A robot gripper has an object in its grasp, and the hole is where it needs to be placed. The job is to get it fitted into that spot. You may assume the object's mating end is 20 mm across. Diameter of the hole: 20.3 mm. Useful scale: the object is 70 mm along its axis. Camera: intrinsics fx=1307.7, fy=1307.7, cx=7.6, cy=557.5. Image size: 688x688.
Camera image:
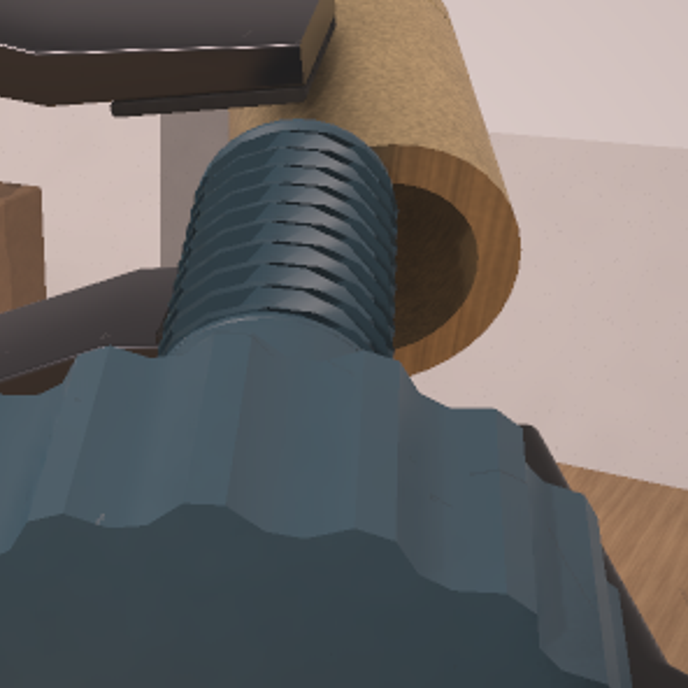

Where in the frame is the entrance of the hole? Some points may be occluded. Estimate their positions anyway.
(374, 273)
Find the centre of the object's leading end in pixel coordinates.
(293, 208)
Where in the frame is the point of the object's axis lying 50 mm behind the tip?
(246, 563)
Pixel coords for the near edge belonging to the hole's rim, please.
(364, 185)
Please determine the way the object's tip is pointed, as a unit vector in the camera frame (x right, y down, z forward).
[0.22, -0.70, 0.68]
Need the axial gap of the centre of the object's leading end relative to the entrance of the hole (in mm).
1.2 mm
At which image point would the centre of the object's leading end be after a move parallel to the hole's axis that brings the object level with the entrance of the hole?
(292, 202)
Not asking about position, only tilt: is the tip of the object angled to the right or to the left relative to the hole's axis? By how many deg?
Right, 7°
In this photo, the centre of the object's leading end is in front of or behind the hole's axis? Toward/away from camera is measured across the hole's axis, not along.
In front
